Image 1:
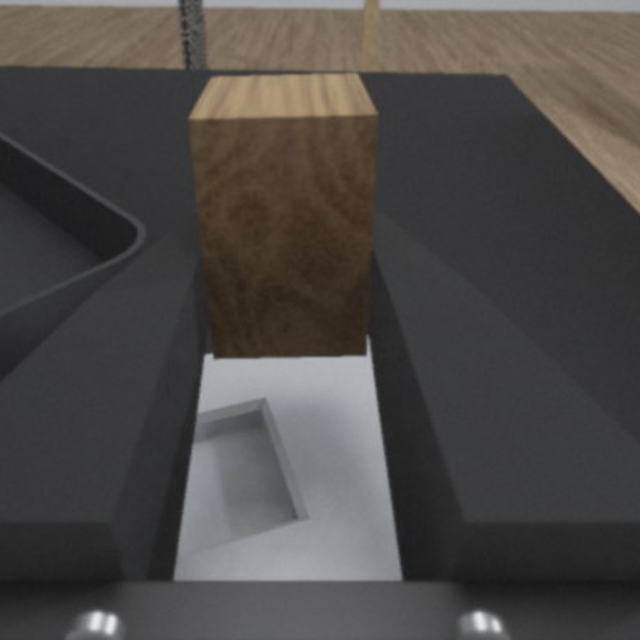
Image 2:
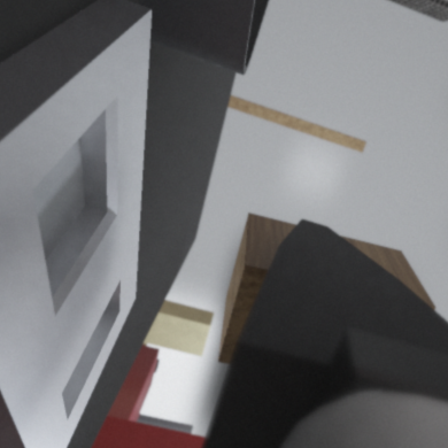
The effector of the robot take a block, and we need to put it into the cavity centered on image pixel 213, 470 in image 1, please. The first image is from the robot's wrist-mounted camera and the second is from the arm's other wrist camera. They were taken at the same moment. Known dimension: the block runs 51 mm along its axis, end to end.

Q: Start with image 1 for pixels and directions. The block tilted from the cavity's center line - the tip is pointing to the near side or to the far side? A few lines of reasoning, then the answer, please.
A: If it were straight, the block would be seen about 50° from end-on
It's seen about 54° from end-on
Its tail end leans 54 - 50 = 4° to the far side, so its tip points to the near side
So: Near side
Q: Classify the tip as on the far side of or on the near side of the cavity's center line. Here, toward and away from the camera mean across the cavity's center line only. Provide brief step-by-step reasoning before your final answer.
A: Image 1: tip at (289, 312), cavity at (213, 470)
Image 2: tip at (233, 283), cavity at (86, 205)
Let g be the gap along the axis, d the offset away from image 1's camera, and s the offset to the right in image 1
s ≈ 19.6 mm
In image 1 it looks 30.3 mm out along the axis: 0.6 g + 0.8 d - 0.09 s = 30.3
In image 2 it looks 41.7 mm out along the axis: 0.95 g + 0.27 d + 0.17 s = 41.7
Solving: g = 36.9 mm, d = 12.4 mm
So: Far side
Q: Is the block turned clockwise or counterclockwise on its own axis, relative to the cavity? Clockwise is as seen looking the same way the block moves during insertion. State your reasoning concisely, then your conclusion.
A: Across its tip, its midline runs from (221, 313) to (358, 311)
Matched to the cavity, that would run from (222, 326) to (353, 299)
So it's rolled about 17° clockwise
So: Clockwise
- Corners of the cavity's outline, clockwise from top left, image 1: (138, 433), (261, 403), (298, 513), (151, 557)
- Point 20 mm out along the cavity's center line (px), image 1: (207, 412)
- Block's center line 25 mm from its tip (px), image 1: (287, 215)
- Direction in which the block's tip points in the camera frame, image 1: [0.02, 0.90, 0.43]
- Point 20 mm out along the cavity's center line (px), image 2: (174, 231)
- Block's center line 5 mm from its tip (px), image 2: (250, 287)
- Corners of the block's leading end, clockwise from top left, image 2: (248, 212), (244, 264), (217, 362), (226, 296)
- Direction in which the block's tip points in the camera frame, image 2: [-0.96, -0.22, -0.20]
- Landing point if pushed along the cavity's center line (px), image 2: (103, 247)
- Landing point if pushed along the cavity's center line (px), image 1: (289, 422)
